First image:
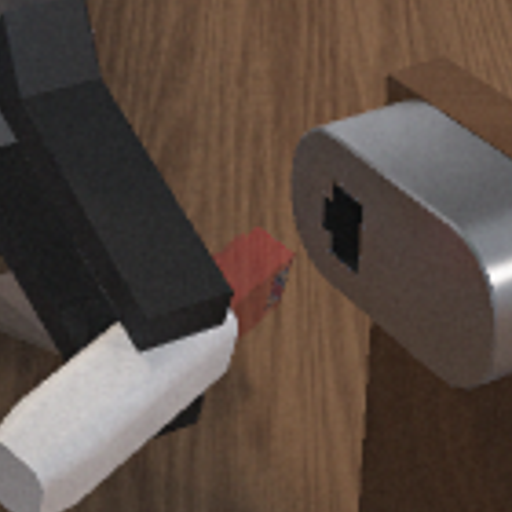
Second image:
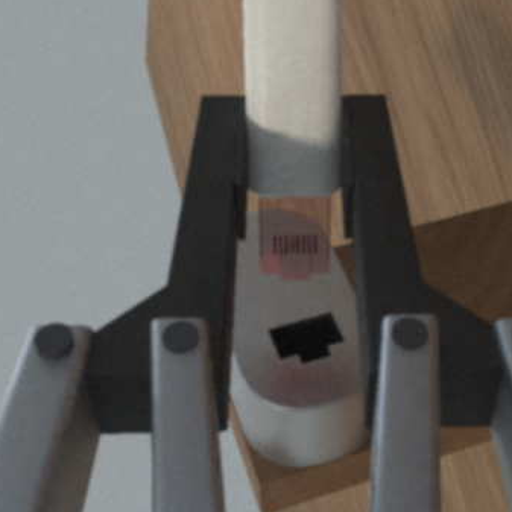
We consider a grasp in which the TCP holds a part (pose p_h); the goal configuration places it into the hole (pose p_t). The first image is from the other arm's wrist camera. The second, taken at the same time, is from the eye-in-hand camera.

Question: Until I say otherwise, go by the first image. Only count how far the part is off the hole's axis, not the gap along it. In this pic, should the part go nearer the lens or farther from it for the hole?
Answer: Farther

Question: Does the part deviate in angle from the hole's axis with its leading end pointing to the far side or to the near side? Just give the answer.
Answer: far side

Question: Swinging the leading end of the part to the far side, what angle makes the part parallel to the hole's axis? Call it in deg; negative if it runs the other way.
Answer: -11

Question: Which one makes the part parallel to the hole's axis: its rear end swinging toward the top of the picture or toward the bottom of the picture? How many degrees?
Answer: 17° up

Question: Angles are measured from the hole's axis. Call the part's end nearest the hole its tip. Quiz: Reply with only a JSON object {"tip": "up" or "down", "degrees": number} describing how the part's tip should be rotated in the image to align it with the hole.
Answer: {"tip": "down", "degrees": 17}

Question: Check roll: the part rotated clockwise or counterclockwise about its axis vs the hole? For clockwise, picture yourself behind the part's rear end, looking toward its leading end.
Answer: clockwise

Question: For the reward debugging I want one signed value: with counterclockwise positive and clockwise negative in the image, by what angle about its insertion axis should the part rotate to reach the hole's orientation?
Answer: 18°

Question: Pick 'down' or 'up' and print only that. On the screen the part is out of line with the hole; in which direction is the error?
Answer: down

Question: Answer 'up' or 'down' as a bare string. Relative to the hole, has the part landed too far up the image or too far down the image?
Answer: down
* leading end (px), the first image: (269, 265)
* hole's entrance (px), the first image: (346, 229)
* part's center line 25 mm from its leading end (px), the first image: (153, 363)
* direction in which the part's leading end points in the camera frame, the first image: [0.66, -0.48, 0.58]
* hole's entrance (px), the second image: (306, 335)
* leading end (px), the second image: (295, 265)
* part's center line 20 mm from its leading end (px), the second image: (294, 156)
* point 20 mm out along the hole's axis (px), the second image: (305, 259)
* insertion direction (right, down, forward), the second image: [-0.01, 0.75, 0.66]
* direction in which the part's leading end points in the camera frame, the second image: [-0.01, 0.93, 0.35]
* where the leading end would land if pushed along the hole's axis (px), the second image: (296, 322)
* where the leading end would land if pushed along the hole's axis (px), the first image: (359, 235)

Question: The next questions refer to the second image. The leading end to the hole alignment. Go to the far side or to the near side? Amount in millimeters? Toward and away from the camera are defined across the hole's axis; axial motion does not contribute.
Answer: 2.9 mm to the near side

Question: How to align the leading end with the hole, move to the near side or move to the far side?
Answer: near side
